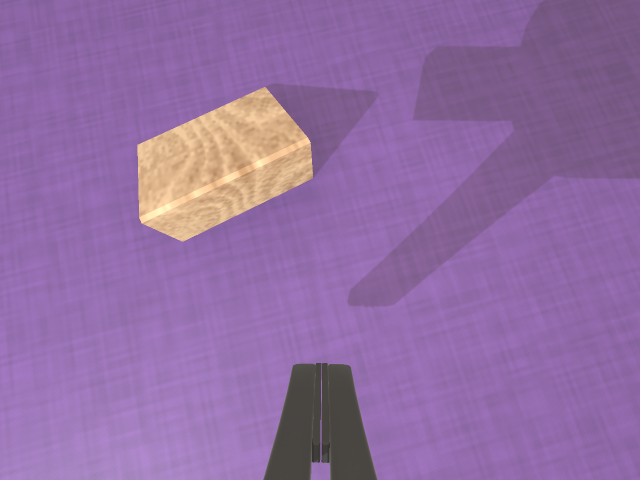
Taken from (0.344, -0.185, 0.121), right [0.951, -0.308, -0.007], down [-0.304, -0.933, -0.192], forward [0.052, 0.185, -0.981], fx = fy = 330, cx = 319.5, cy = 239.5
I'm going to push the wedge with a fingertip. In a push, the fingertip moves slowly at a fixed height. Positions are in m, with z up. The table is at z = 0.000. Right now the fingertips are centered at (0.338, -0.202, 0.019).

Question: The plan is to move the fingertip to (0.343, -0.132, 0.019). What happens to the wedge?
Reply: It slides, and turns counterclockwise by about 20° (seen from above).
